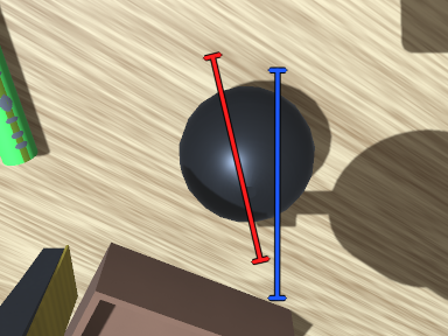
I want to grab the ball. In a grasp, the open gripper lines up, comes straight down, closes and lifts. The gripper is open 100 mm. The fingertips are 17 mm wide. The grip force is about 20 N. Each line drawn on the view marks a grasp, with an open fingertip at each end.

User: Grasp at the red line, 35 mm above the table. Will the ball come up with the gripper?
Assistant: Yes.
